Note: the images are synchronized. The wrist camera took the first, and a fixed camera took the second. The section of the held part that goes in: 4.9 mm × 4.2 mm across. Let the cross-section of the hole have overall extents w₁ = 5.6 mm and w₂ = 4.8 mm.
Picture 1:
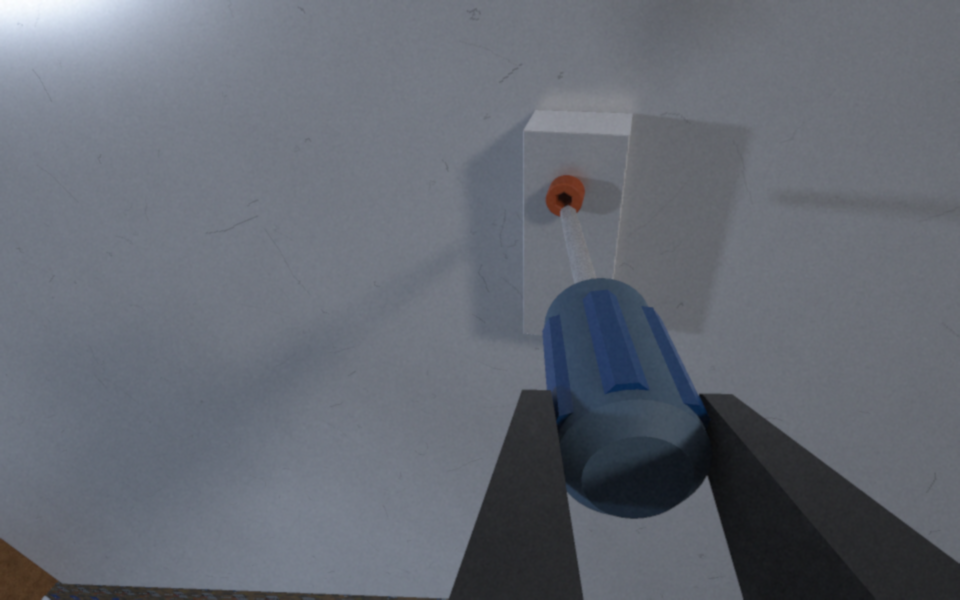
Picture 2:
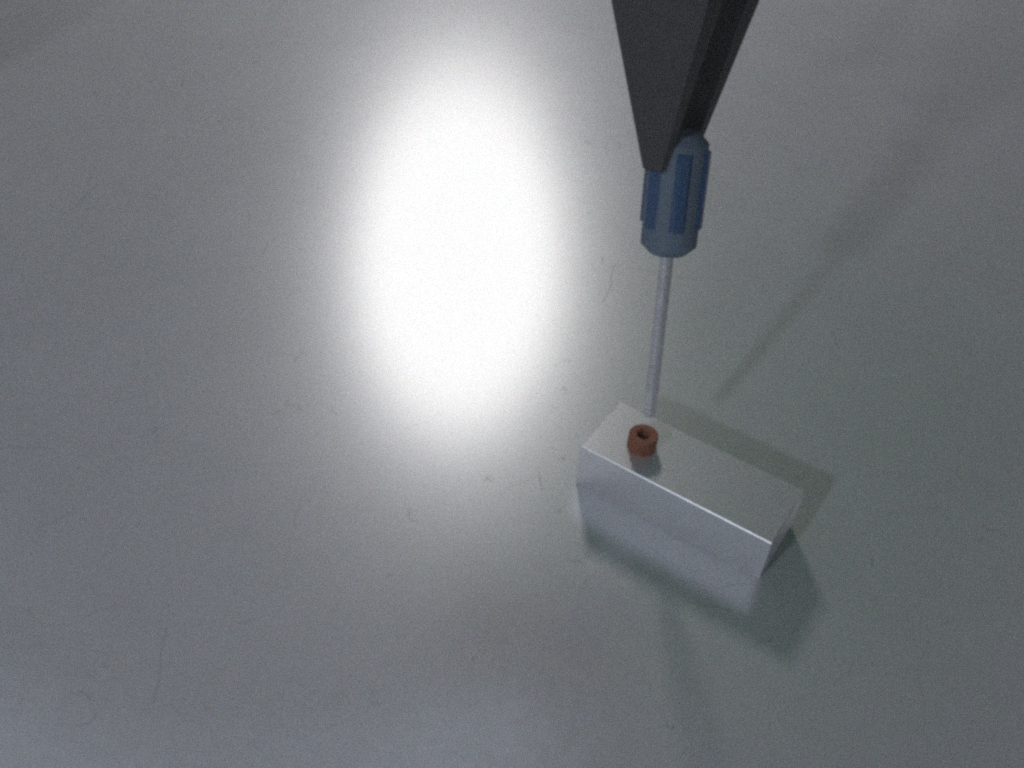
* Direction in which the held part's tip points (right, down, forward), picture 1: [0.06, -0.45, 0.89]
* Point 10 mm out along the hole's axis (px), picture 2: (647, 415)
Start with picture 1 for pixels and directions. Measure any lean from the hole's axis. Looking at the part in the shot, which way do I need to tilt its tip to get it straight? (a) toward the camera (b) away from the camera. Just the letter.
a
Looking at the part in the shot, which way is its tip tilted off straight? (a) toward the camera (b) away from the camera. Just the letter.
b
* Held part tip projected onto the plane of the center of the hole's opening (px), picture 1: (571, 201)
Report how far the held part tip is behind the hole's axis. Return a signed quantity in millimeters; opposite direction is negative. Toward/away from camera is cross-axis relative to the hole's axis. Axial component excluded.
-0.8
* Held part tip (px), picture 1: (567, 212)
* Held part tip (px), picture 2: (649, 415)
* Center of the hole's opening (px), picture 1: (563, 201)
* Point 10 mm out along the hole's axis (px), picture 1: (558, 216)
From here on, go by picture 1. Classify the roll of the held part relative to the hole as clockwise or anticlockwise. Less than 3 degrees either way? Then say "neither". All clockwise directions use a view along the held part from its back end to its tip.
neither
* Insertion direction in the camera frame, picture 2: [-0.05, 0.74, 0.67]
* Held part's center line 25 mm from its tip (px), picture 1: (575, 242)
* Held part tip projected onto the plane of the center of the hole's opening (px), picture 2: (646, 430)
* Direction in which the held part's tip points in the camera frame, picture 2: [-0.03, 0.89, 0.46]
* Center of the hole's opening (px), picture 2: (643, 433)
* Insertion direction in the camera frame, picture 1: [0.26, -0.57, 0.78]
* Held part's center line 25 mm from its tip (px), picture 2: (655, 355)
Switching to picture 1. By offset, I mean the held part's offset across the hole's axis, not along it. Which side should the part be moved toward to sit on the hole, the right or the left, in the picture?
left
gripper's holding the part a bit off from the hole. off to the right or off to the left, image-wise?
to the right
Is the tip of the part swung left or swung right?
It's swung left.
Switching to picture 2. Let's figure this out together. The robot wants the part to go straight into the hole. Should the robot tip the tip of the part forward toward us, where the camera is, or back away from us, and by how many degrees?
Back away from us, 14 degrees.
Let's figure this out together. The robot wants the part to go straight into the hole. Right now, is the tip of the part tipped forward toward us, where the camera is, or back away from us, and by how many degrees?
Forward toward us, 14 degrees.
